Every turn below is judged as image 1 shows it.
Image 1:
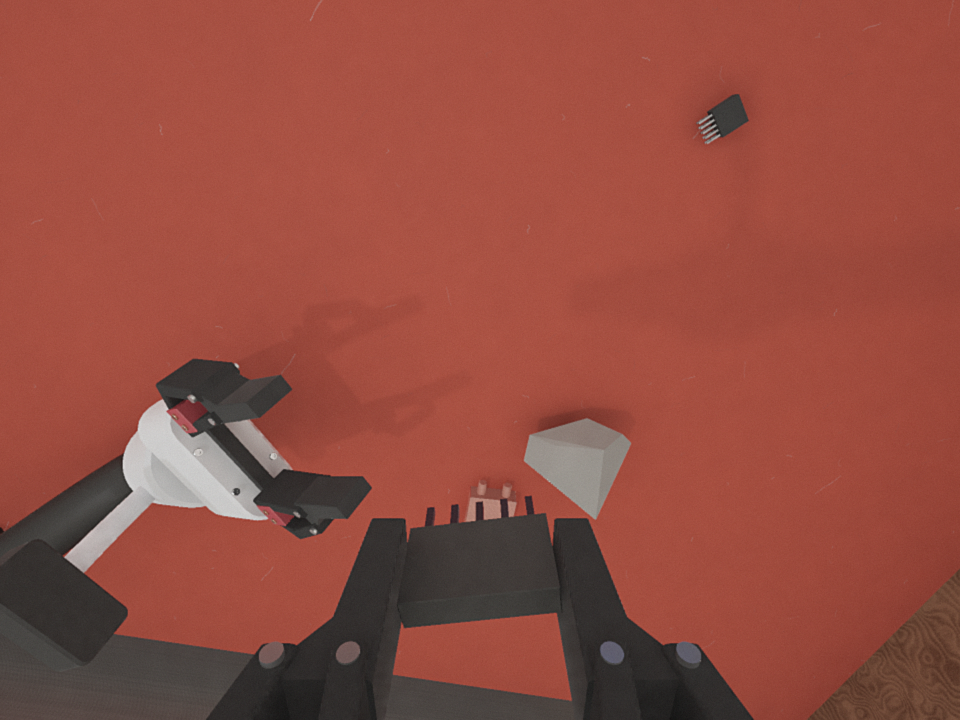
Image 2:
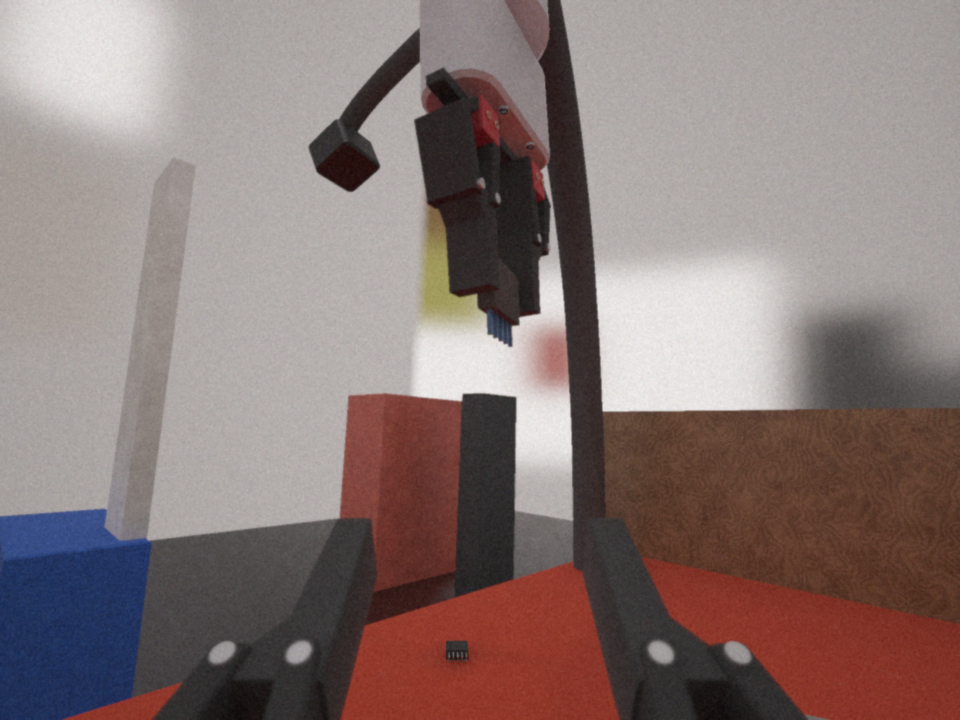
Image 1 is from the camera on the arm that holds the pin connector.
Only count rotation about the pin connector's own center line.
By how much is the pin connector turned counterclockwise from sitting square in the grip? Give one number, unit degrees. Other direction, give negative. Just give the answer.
8
